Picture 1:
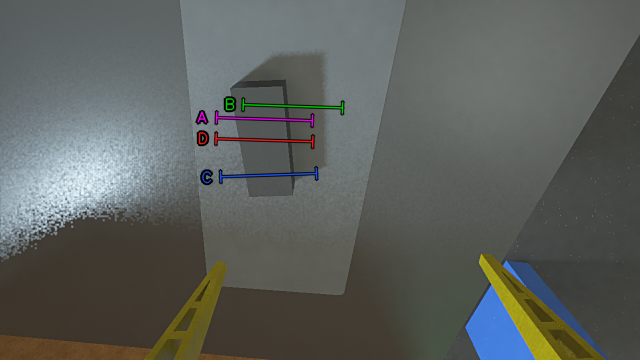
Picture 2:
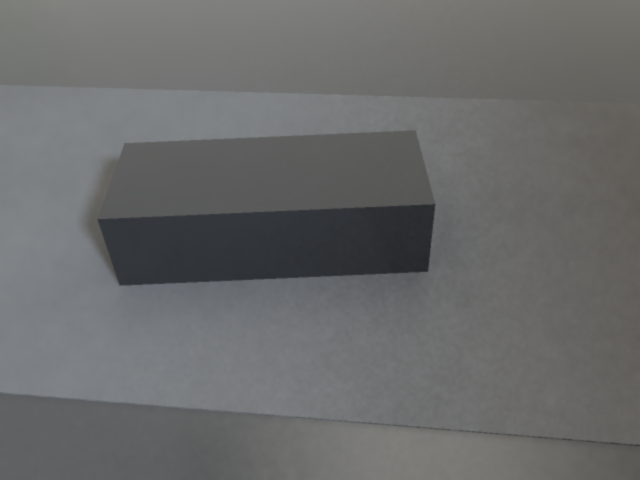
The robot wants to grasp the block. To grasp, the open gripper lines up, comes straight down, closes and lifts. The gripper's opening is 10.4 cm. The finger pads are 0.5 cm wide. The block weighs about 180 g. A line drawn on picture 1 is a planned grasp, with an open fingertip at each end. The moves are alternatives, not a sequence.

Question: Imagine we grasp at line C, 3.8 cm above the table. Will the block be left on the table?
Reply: Yes.

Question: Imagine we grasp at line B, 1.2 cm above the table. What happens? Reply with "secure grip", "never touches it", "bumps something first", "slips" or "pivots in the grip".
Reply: bumps something first
